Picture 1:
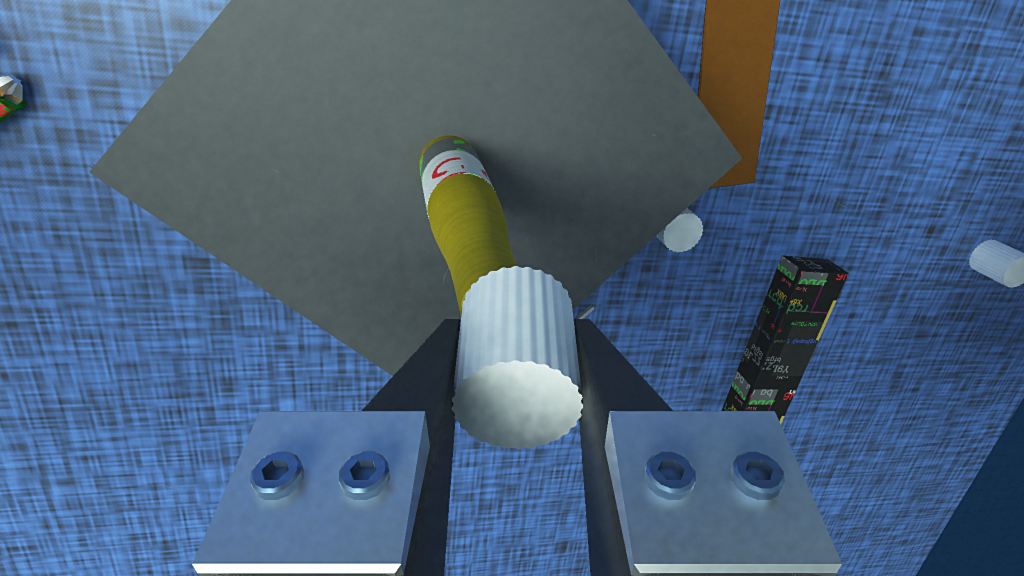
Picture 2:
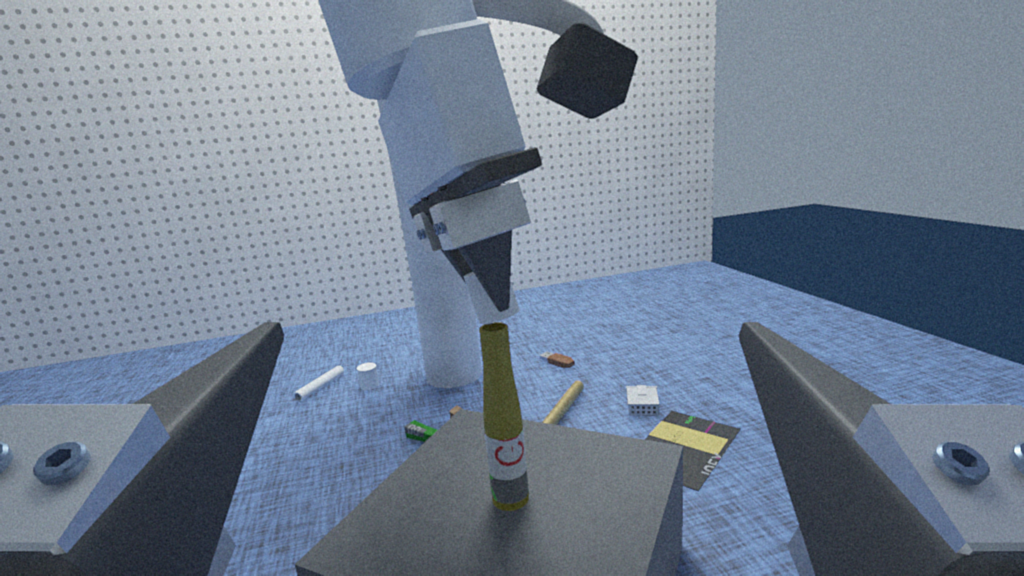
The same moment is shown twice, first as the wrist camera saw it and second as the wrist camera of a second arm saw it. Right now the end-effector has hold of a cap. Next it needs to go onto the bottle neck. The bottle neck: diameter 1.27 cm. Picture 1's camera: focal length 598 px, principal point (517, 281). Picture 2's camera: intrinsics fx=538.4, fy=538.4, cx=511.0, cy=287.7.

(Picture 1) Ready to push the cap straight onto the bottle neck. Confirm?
Not yet. Tilt the cap's rear end 13.3 deg right and 5.8 deg closer to the camera, pivoting on its leading end. Move the cap 3.2 mm left and 1.4 mm farther from the camera. Then slide it straight on.
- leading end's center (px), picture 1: (517, 310)
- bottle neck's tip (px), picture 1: (496, 309)
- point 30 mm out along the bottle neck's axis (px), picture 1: (535, 424)
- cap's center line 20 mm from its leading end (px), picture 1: (517, 403)
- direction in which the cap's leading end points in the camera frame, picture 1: [0.00, -0.60, 0.80]
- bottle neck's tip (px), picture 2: (493, 326)
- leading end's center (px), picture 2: (499, 316)
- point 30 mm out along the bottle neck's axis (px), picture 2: (486, 258)
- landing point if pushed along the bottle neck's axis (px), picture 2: (500, 327)
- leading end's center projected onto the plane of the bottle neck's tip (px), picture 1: (511, 296)
